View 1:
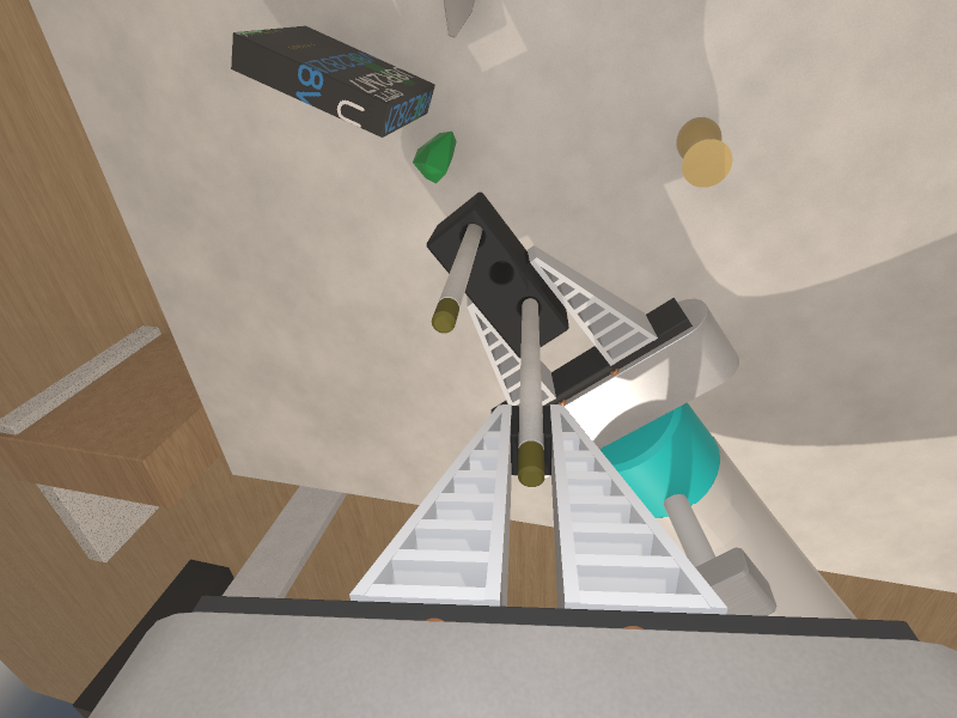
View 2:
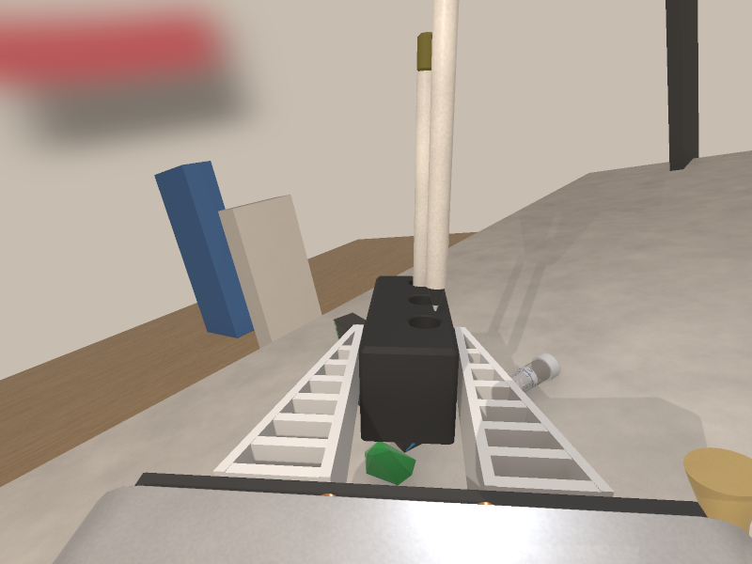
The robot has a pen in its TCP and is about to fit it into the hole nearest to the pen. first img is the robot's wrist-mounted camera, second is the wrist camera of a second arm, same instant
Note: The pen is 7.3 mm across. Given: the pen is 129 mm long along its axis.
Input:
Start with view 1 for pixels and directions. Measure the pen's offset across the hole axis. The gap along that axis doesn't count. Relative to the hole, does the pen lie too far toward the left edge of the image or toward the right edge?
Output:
It lies too far toward the right edge.

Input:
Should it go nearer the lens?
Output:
No
